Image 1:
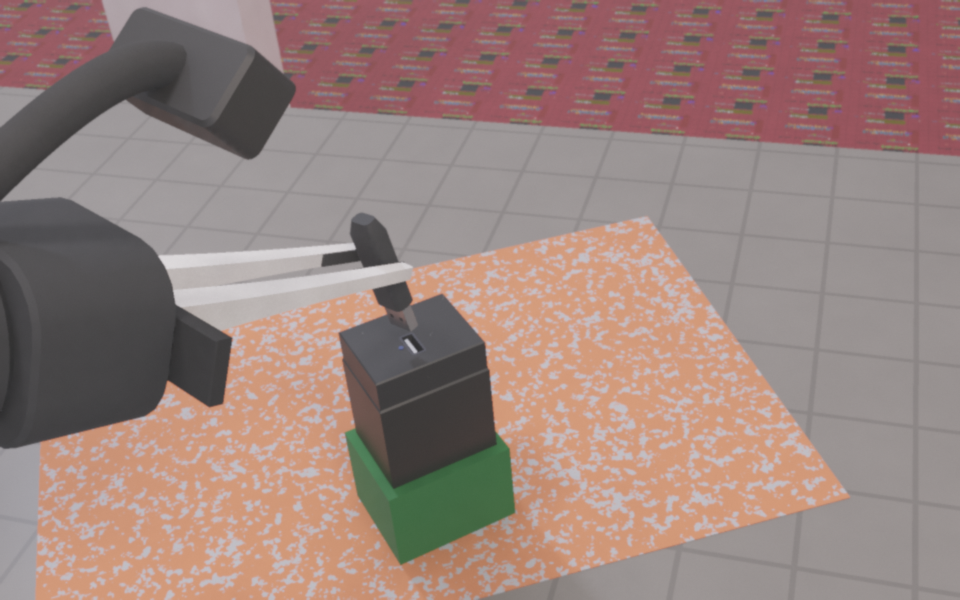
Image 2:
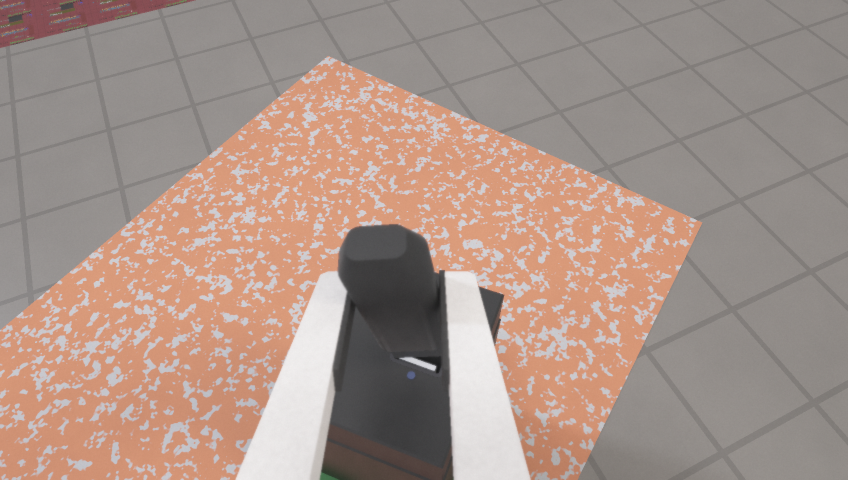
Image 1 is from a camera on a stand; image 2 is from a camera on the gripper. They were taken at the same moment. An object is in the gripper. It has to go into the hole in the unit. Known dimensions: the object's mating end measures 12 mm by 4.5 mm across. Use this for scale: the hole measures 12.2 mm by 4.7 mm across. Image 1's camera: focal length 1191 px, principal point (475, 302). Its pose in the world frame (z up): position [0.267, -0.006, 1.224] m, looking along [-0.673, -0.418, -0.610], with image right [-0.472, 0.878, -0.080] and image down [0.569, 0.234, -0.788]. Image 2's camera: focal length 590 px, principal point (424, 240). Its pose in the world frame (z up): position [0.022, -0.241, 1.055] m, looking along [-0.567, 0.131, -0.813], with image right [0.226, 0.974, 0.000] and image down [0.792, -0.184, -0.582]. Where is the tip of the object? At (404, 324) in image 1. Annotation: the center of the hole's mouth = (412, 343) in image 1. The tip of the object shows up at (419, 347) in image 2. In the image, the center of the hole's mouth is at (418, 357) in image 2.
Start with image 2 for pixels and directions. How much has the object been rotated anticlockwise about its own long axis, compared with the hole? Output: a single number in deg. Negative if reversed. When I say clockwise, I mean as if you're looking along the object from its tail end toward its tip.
+21
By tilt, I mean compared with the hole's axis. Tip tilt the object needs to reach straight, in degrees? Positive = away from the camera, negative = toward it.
-7°
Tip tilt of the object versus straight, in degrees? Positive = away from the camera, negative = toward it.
+7°
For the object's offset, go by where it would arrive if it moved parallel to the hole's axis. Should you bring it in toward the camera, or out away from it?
Out away from it
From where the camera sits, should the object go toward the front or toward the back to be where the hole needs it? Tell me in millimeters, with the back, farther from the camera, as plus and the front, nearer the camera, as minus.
+3.1 mm
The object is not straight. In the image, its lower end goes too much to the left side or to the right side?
right
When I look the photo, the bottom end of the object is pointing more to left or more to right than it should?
right
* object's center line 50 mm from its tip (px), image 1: (365, 225)
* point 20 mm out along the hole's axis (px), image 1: (406, 305)
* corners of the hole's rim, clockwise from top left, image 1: (401, 337), (411, 333), (424, 349), (413, 354)
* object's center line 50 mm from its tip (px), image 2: (379, 251)
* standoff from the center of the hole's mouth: 12.2 mm
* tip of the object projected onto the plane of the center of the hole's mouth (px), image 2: (419, 369)
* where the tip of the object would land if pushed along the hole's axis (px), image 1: (407, 348)
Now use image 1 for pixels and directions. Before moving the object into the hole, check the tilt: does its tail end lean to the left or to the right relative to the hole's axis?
left
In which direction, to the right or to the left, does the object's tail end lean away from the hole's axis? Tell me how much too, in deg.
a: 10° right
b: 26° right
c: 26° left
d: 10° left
d
